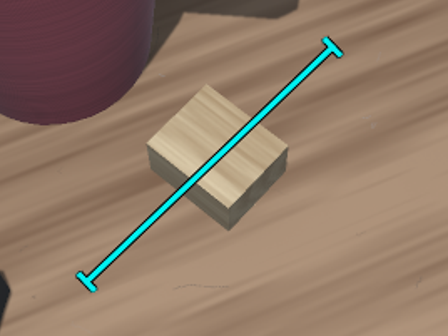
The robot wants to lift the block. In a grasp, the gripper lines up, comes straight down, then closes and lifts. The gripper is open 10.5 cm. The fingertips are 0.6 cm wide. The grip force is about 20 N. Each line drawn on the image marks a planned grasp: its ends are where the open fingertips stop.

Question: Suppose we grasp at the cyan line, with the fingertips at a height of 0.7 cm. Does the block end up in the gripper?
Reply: Yes
